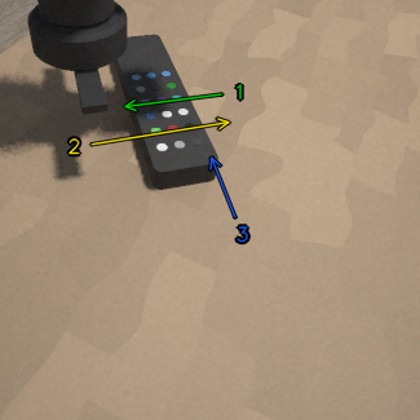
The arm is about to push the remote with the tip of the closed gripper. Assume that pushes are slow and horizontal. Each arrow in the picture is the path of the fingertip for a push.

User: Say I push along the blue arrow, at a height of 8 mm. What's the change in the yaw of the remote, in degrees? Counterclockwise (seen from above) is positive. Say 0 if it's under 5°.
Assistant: 0
